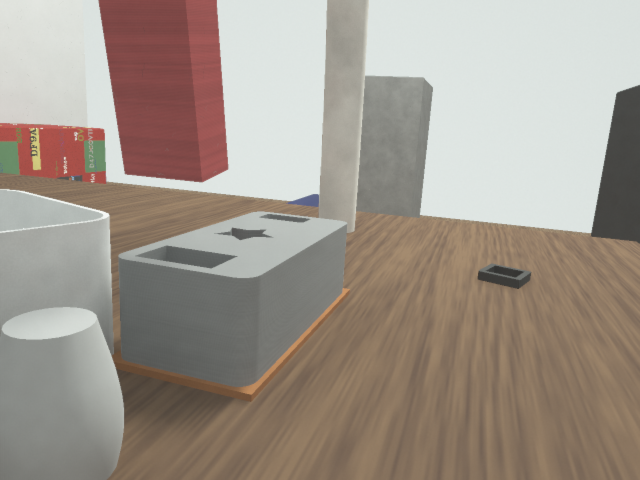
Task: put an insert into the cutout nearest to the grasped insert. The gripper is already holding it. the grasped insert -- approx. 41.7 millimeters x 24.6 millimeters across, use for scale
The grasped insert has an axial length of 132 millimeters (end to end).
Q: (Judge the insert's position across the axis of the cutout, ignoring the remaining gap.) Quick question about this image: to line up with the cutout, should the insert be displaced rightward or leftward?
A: It should be displaced rightward.
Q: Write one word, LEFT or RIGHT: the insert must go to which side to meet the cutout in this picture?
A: RIGHT
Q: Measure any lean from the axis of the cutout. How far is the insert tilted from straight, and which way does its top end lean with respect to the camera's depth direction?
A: 9 degrees, top end toward the camera
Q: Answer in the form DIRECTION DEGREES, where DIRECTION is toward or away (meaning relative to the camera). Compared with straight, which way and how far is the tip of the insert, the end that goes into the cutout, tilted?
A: away 9
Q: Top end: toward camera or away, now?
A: toward
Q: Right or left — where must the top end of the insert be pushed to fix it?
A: It must be pushed to the right.
